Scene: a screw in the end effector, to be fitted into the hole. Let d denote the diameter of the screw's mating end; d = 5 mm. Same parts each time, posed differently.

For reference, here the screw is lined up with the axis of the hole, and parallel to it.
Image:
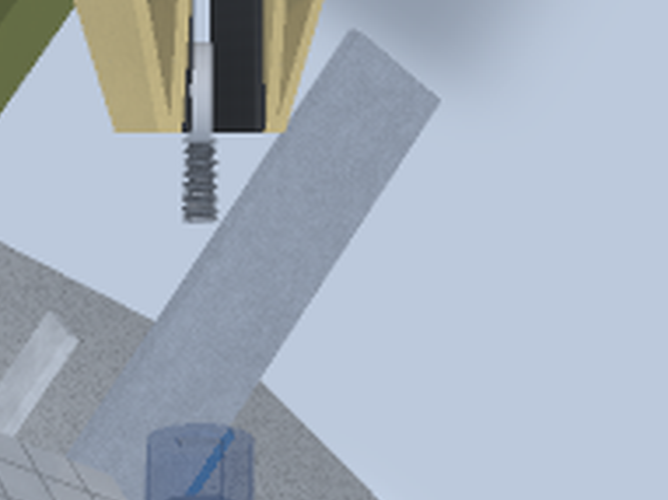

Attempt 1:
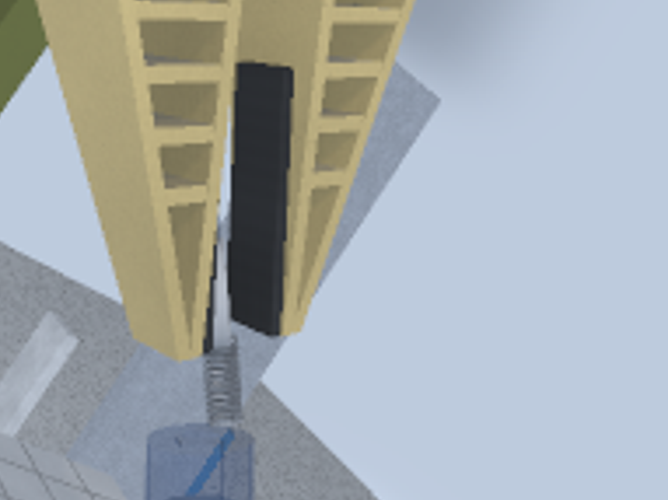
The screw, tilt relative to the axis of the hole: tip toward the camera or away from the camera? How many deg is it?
Away, 3°

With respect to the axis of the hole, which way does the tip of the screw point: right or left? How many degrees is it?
Right, 4°

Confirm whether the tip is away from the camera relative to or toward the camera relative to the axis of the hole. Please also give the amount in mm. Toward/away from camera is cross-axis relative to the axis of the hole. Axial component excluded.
Away, 2.5 mm

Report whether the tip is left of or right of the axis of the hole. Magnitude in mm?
Right, 3.3 mm
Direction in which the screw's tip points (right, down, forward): [0.06, 1.00, -0.05]

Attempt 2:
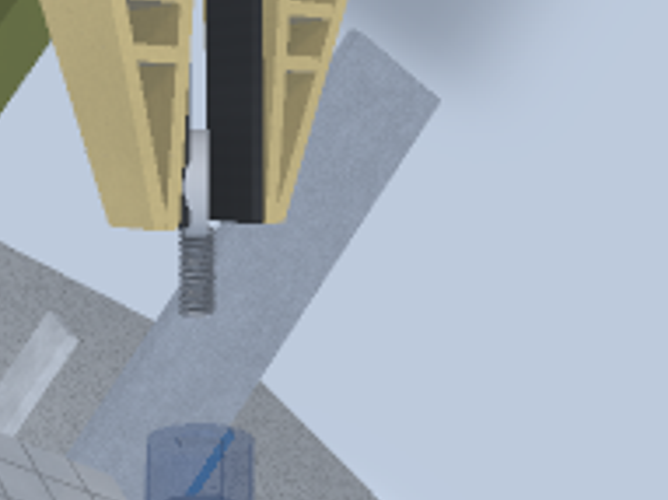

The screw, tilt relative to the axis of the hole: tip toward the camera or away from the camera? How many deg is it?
Away, 4°

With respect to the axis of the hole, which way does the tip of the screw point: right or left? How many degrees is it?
0°

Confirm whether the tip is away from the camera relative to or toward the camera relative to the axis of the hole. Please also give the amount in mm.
Toward, 1.9 mm

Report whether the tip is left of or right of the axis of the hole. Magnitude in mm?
Left, 0.4 mm
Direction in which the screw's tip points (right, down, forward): [0.00, 1.00, -0.04]

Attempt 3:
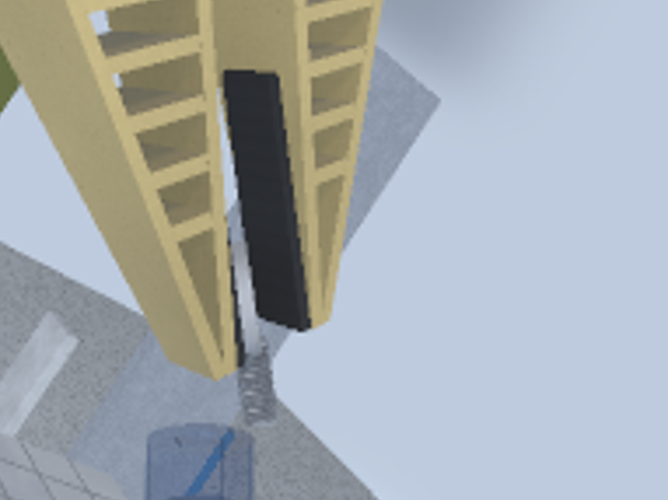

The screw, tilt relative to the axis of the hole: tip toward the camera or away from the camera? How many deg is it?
Away, 9°

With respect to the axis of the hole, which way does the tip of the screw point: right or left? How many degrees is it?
Right, 8°

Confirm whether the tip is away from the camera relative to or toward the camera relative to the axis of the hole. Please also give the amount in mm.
Away, 6.7 mm

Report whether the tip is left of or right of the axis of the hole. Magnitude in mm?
Right, 8.1 mm
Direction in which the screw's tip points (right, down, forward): [0.15, 0.99, 0.04]

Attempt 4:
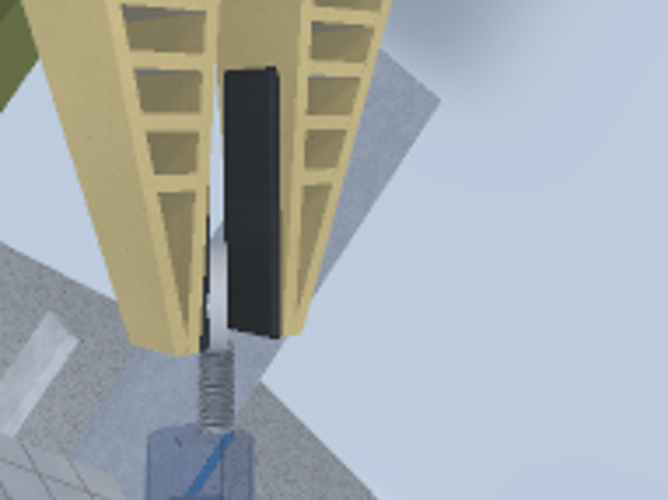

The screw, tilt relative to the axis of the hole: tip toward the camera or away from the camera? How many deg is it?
0°

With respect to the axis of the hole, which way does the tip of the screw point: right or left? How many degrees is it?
0°

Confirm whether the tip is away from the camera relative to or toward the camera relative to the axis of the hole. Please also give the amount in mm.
Away, 1.3 mm

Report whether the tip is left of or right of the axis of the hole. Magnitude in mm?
Right, 2.1 mm
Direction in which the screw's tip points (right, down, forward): [0.00, 0.99, -0.11]

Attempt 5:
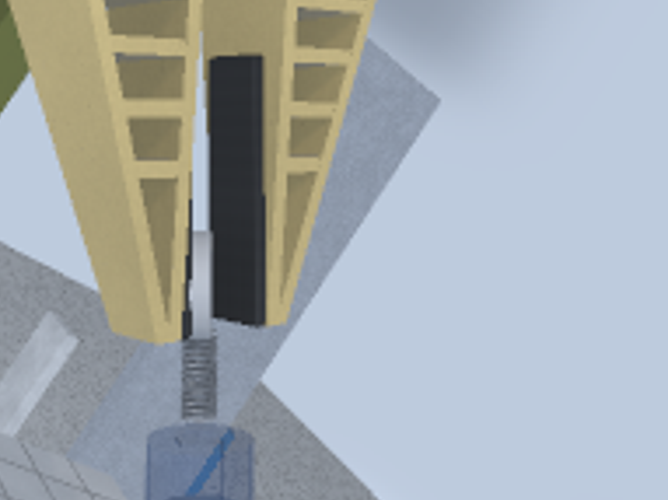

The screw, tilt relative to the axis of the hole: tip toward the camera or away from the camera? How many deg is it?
0°

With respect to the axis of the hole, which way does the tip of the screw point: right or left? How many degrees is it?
0°

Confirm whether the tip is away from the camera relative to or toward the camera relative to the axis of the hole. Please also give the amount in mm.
0.0 mm

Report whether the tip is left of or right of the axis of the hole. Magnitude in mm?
Left, 0.1 mm
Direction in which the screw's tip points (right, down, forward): [0.00, 0.99, -0.10]
